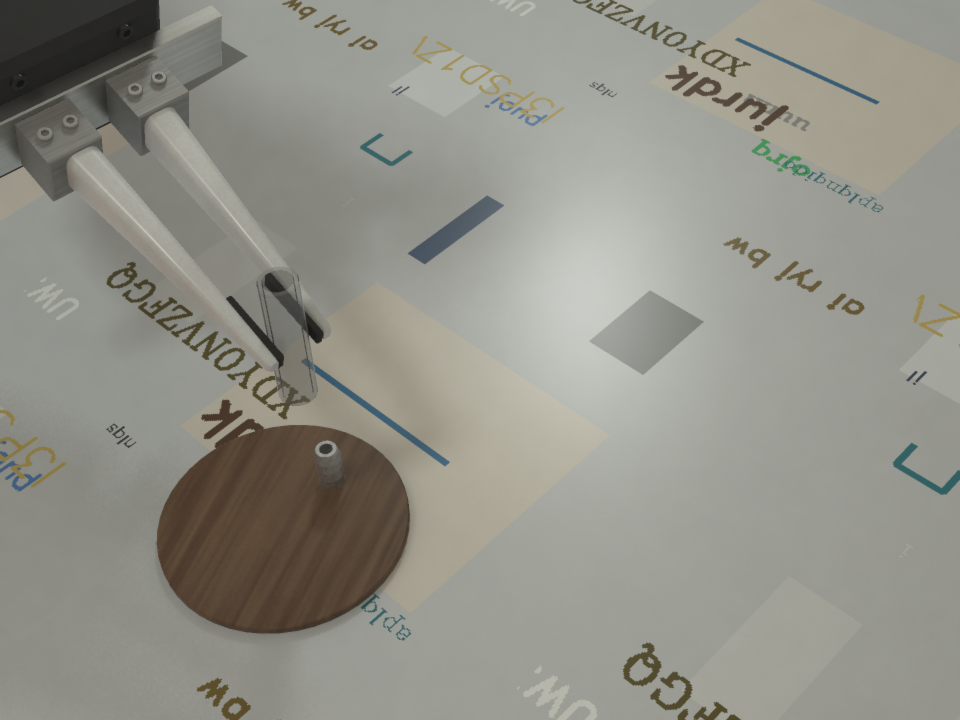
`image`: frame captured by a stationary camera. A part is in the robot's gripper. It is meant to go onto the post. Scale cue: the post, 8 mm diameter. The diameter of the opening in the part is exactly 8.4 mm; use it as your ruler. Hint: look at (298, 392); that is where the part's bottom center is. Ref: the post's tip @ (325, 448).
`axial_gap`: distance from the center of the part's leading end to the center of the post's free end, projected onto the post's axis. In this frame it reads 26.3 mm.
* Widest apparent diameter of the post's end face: 22 px
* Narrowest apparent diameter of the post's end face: 16 px
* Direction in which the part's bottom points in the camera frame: [0.04, 0.69, 0.72]
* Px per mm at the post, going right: 3.5
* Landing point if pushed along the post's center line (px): (311, 452)
